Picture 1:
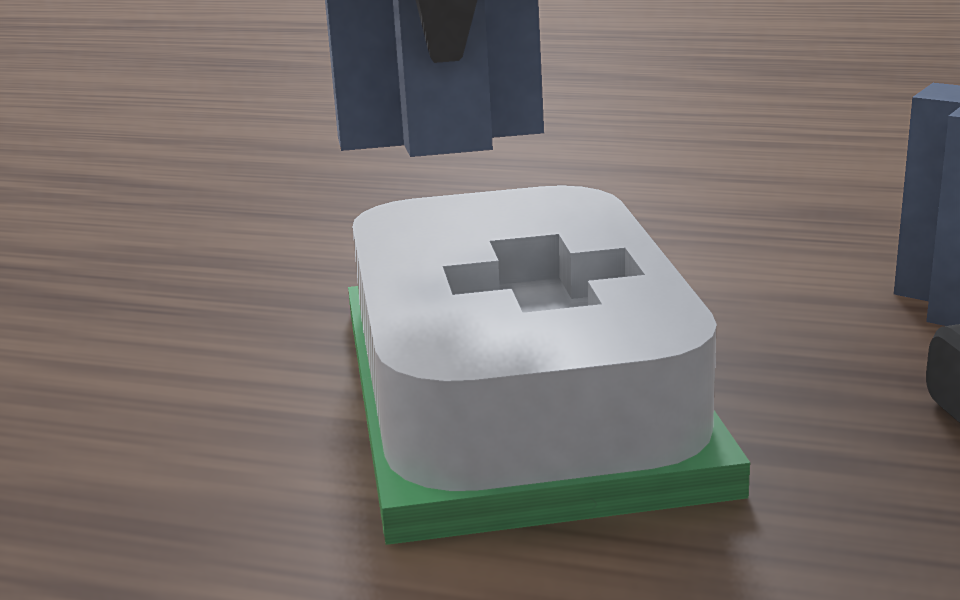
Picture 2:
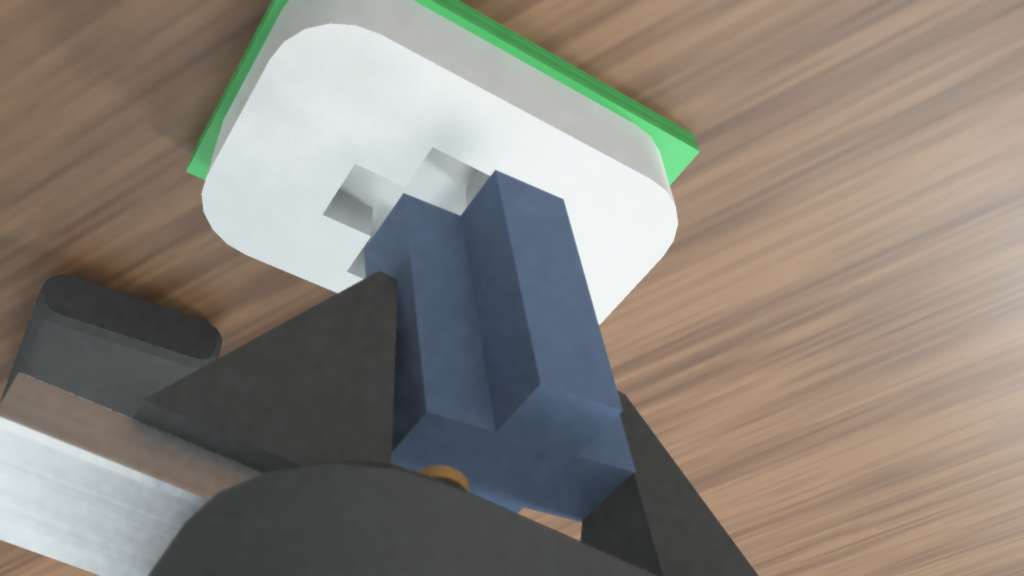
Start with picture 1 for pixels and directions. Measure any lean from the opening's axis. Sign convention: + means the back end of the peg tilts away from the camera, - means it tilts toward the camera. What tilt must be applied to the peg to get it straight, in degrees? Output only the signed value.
-6
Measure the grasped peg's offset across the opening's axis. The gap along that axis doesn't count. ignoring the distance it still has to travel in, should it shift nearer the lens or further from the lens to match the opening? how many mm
further from the lens, 1 mm
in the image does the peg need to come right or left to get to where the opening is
right
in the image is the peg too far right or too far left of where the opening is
too far left
